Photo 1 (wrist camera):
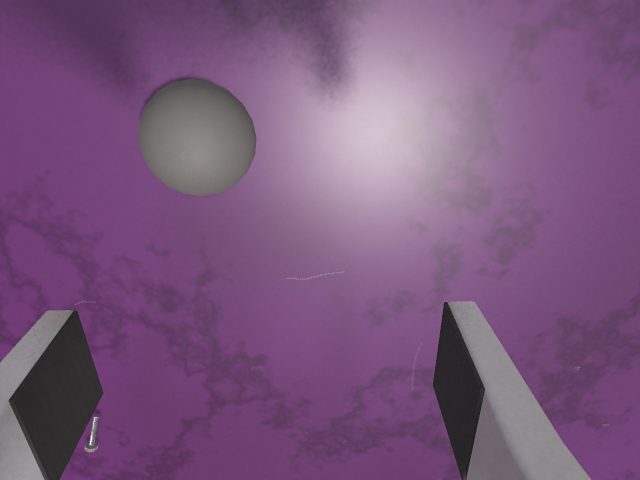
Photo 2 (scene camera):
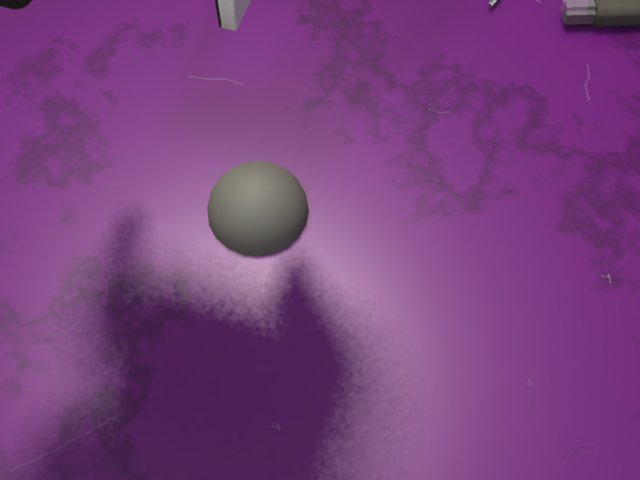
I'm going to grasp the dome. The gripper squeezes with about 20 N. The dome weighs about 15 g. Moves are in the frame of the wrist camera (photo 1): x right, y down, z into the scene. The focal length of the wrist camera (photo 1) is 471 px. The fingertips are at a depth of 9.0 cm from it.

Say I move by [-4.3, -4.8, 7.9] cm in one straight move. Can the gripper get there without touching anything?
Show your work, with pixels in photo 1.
Path of the gripper's tip: [265, 349] to [171, 164]
Height above the table: 11.9 cm to 2.5 cm
Nothing is in the way.
Answer: Yes

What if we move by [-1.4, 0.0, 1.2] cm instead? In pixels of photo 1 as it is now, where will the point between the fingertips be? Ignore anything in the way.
[205, 336]
